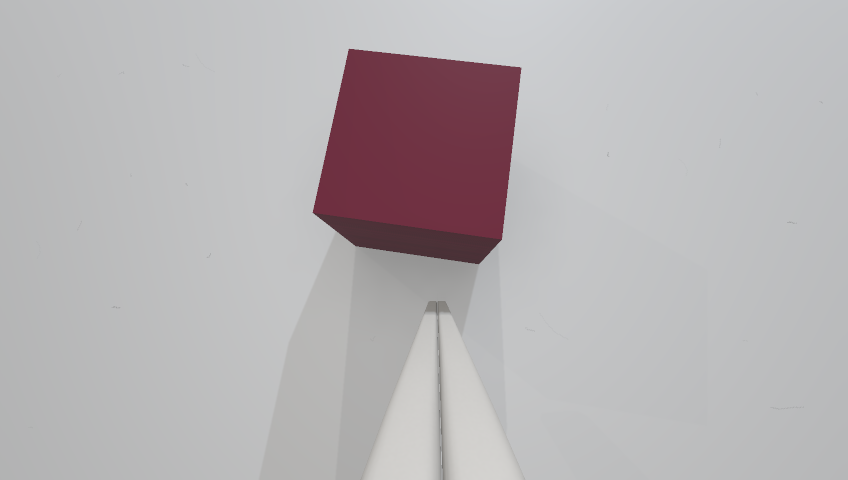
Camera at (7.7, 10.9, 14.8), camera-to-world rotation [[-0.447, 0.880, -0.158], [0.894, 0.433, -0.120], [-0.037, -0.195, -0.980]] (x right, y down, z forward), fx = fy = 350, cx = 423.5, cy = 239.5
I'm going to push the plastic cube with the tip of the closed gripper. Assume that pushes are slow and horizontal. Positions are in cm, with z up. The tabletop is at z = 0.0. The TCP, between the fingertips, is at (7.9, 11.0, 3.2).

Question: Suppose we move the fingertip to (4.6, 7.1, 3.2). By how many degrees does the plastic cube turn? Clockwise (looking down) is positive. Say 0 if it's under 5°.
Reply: 29
